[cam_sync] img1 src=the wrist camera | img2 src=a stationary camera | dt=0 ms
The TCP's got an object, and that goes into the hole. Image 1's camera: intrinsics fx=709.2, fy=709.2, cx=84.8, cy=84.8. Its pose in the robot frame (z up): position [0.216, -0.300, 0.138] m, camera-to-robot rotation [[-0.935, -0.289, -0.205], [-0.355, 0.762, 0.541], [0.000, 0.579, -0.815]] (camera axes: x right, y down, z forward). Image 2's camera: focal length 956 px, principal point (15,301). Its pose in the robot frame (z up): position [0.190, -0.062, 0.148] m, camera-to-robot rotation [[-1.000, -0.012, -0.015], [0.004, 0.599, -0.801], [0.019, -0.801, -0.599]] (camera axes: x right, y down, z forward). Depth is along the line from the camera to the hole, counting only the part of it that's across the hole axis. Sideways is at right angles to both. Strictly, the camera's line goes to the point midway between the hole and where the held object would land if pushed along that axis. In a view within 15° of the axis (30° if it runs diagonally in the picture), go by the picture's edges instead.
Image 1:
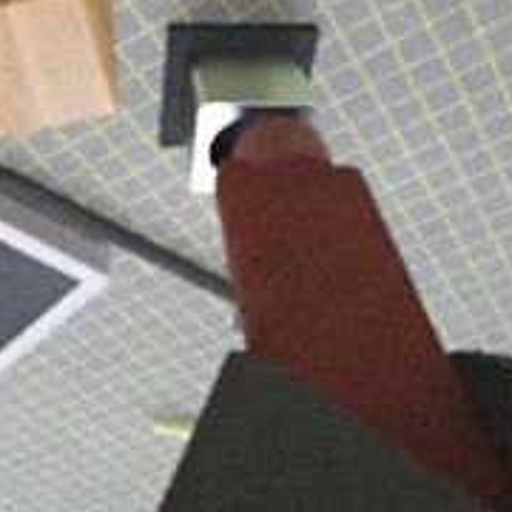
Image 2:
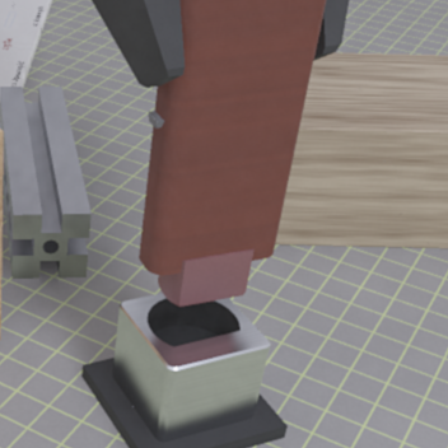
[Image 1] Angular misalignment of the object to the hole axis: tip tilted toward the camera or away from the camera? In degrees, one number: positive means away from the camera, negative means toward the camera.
0

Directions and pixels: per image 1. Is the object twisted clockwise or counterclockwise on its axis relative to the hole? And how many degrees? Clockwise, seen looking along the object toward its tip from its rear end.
Clockwise, 5°

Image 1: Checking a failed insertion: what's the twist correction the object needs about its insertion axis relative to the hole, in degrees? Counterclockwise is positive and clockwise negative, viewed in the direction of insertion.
5°

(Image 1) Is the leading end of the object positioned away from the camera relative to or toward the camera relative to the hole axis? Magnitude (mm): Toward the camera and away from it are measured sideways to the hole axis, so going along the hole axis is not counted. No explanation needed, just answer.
Toward, 2.7 mm
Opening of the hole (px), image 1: (252,150)
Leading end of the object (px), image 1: (277,151)
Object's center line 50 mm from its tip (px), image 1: (353,378)
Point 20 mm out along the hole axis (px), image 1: (272,219)
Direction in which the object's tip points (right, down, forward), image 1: [0.01, -0.58, 0.82]
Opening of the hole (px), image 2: (193,322)
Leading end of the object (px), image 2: (201,287)
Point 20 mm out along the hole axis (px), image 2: (206,243)
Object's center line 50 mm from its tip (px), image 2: (236,64)
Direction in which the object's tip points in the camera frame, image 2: [-0.01, 0.80, 0.60]
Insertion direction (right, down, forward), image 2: [-0.02, 0.80, 0.60]
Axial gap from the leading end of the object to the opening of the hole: 5.4 mm
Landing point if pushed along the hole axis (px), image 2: (197,307)
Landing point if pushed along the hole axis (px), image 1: (271,134)
